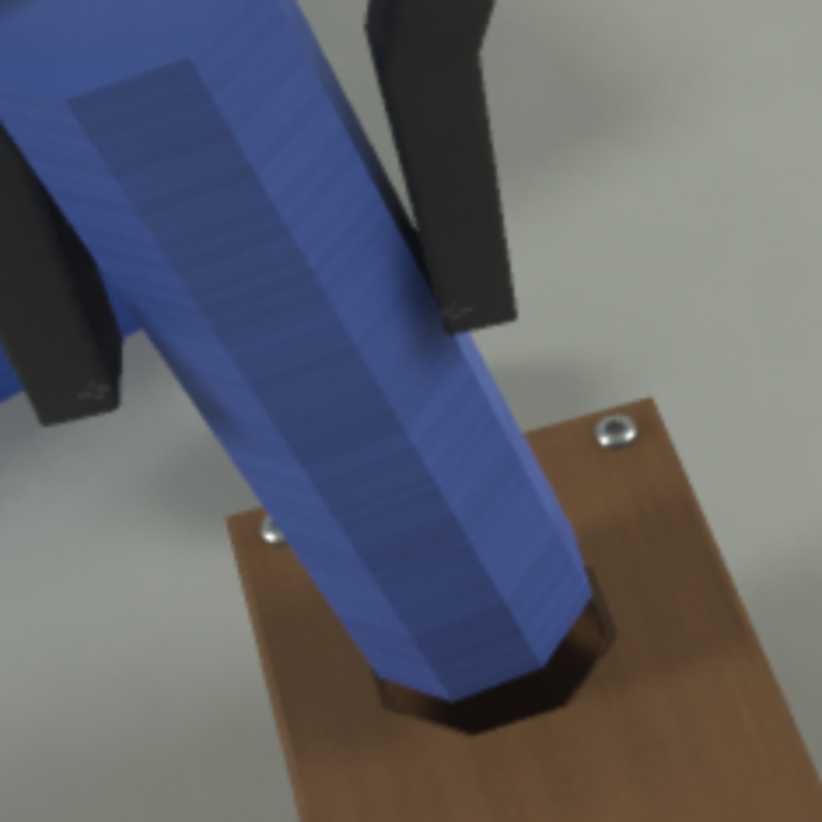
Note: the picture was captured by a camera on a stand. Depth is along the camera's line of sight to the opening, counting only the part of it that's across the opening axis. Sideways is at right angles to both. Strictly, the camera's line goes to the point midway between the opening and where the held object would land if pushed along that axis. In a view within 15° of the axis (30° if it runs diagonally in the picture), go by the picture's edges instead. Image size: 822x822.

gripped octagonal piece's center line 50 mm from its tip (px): [255, 230]
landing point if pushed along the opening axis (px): [492, 653]
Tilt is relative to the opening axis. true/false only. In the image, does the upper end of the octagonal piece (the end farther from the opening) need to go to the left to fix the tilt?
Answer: false
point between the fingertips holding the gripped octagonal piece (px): [281, 336]
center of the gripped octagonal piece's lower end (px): [478, 603]
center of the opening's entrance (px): [490, 635]
